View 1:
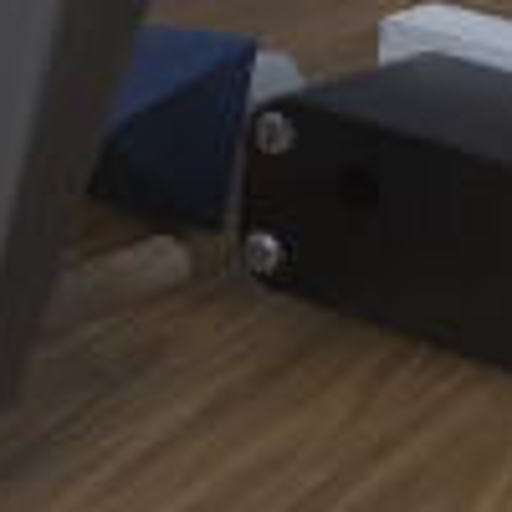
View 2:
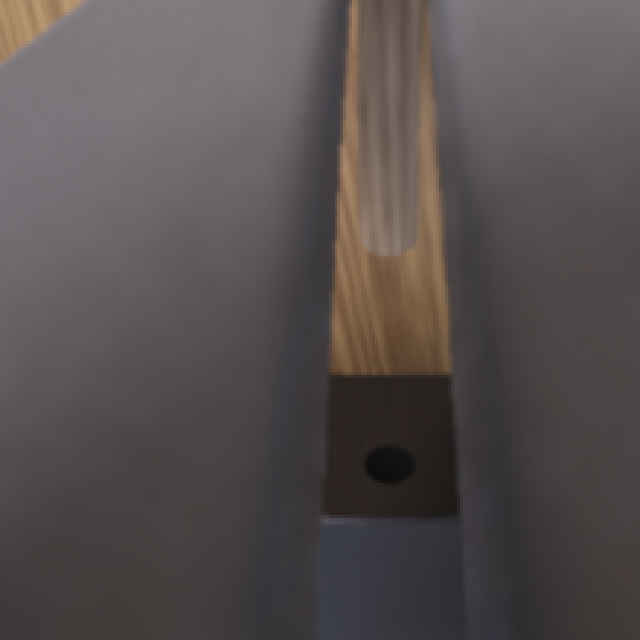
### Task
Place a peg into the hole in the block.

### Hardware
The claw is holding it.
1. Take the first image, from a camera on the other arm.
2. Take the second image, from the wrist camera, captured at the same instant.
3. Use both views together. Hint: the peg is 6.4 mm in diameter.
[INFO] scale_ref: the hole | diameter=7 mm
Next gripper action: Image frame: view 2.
It's lined up and straight, so slide it straight in.
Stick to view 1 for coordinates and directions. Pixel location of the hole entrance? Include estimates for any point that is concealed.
(358, 189)
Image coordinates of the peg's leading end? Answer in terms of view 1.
(167, 263)
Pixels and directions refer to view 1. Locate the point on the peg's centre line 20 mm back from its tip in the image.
(55, 307)
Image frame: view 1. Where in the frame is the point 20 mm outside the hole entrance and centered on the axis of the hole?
(272, 223)
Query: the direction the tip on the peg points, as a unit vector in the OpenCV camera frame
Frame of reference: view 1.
[0.64, -0.34, 0.69]
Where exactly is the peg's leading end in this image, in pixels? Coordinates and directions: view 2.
(388, 237)
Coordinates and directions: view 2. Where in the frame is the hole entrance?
(389, 464)
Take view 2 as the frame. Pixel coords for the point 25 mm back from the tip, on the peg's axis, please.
(389, 44)
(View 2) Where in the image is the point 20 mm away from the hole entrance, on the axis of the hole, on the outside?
(389, 367)
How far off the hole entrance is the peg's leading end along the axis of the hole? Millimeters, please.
41.8 mm
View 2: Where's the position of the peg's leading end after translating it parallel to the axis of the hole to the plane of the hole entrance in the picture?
(389, 466)
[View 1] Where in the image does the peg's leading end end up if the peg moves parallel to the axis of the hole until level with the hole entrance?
(358, 187)
